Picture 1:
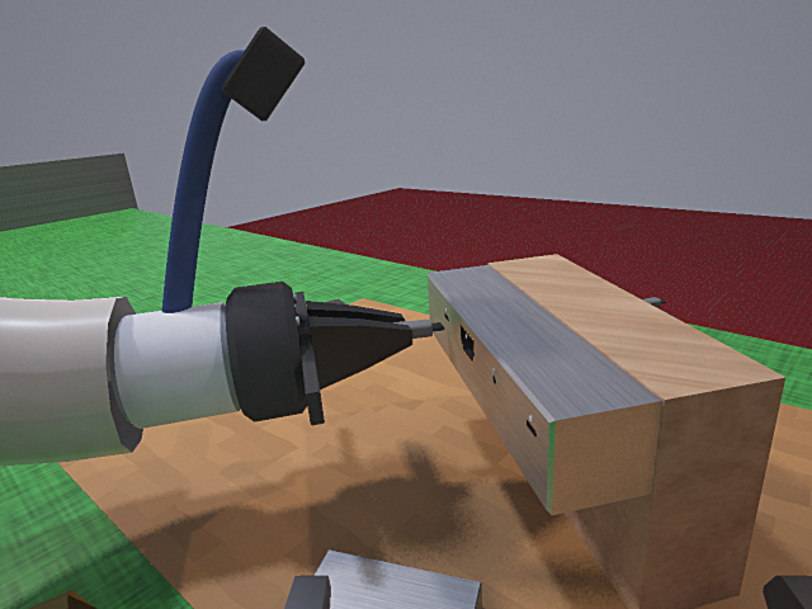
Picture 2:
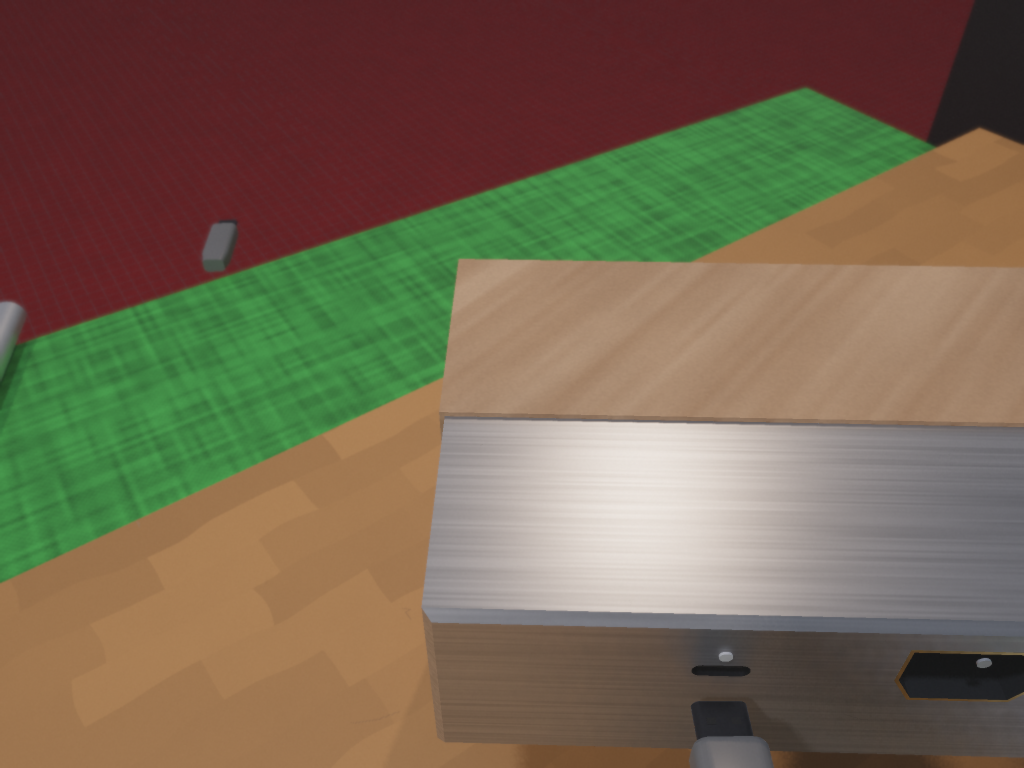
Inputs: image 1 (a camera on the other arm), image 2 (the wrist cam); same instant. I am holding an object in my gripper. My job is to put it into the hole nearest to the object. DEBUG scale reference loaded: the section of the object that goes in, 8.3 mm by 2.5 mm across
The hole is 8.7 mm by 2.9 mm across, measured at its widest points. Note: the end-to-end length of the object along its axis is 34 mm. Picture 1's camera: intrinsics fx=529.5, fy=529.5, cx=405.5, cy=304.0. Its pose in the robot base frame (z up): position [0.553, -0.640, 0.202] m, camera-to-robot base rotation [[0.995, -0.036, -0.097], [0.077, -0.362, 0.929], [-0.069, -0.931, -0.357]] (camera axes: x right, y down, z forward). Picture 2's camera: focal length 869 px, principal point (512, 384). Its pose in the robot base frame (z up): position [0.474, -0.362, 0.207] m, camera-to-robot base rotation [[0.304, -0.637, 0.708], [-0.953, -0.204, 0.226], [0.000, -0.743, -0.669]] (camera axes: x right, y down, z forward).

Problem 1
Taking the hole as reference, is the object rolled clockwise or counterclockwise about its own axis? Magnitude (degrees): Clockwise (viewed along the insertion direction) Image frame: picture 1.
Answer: 0°
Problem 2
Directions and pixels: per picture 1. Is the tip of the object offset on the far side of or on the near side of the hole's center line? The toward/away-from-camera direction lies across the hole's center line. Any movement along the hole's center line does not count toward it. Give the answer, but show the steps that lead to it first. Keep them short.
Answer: Picture 1: tip at (442, 326), hole at (446, 317)
Picture 2: tip at (718, 704), hole at (720, 670)
Let g be the gap along the axis, d the offset away from picture 1's camera, and s the offset downward in picture 1
s ≈ 4.7 mm
In picture 1 it looks 3.0 mm out along the axis: 0.97 g + 0.24 d = 3.0
In picture 2 it looks -1.2 mm across the axis (right is positive): -0.99 d + 0.17 s = -1.2
Solving: g = 2.6 mm, d = 2.0 mm
Final answer: Far side
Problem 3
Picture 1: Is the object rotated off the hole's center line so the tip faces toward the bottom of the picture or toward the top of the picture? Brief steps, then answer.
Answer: Tip at (442, 326)
10 mm back along its center line: (425, 328)
If it were straight, that would be at (424, 328)
The difference has a component of 0.6 px toward the top of the picture
At about 1.83 px/mm, that's 0.6 / 1.83 = 0.3 mm
Its rear end leans asin(0.3 / 10) = 2° that way, so its tip points toward the bottom of the picture
Final answer: Down
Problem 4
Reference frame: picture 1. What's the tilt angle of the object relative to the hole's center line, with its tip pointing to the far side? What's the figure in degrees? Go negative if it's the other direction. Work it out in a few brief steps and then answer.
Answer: If it were straight, the object would be seen about 77° from end-on
It's seen about 74° from end-on
Its rear end leans 77 - 74 = 3° to the near side, so its tip points to the far side
Final answer: 3
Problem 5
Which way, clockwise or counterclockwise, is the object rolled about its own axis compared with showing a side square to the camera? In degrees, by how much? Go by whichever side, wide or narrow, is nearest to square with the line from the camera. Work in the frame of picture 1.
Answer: Unclear from this view: probably between 34° clockwise and 6° counterclockwise. A closer look or another angle would help.
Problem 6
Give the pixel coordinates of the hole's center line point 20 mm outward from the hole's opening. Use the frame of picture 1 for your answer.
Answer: (411, 322)
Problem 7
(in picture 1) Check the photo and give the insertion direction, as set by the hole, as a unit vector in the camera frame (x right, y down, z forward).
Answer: [0.98, -0.14, 0.17]
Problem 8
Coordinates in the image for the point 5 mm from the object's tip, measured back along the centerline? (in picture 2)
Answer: (724, 736)
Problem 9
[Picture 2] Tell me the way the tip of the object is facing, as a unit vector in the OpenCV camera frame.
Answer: [-0.01, -0.63, 0.78]
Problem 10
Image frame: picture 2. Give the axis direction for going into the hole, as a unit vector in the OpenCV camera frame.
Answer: [0.03, -0.67, 0.74]
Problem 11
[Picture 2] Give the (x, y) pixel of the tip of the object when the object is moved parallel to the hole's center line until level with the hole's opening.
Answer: (715, 688)
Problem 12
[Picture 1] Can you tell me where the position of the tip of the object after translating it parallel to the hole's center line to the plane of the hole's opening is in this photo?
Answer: (447, 325)
